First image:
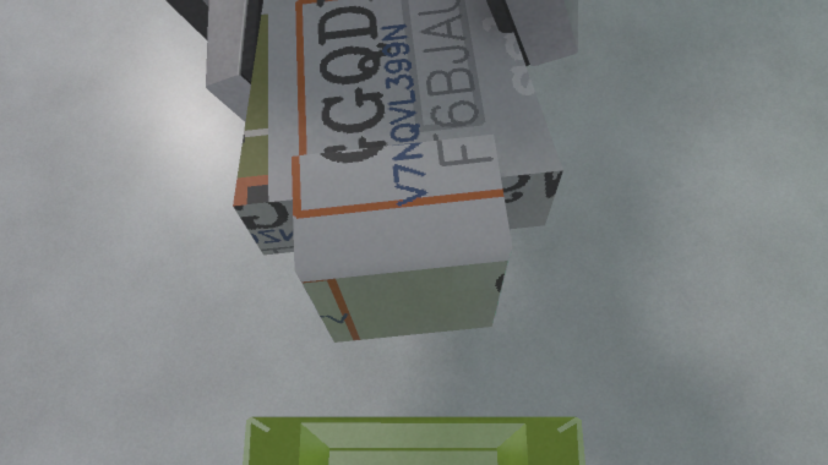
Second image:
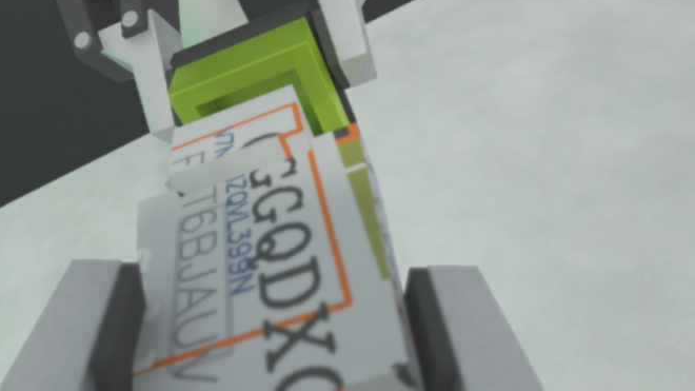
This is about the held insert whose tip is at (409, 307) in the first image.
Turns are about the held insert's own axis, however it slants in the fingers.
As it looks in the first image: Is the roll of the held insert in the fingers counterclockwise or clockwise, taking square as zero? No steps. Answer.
Clockwise
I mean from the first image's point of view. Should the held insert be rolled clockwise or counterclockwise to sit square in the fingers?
Counterclockwise
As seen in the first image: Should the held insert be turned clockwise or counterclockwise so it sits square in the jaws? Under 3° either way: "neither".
Counterclockwise
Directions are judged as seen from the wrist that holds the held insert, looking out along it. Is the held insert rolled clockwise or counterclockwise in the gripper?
Counterclockwise
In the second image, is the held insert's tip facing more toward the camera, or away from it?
Away
